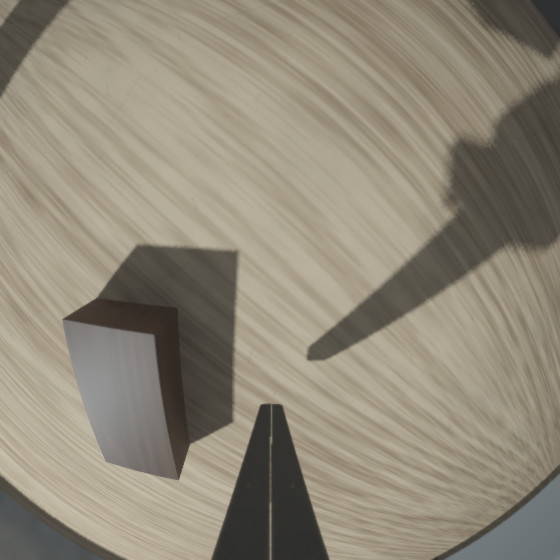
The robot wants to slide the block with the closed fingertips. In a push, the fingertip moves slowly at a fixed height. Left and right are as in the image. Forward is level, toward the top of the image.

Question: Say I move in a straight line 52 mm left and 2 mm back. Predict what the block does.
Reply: It slides along with almost no turn.

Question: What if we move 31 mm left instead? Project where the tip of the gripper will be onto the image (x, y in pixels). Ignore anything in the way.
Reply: (193, 405)

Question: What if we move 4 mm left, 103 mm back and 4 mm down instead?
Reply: (267, 517)

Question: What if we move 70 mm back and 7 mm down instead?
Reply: (273, 489)

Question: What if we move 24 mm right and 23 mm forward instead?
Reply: (339, 356)

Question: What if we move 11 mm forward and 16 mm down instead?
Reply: (271, 362)

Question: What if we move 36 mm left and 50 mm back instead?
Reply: (201, 476)

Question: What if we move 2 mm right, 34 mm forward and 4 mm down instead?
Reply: (275, 323)
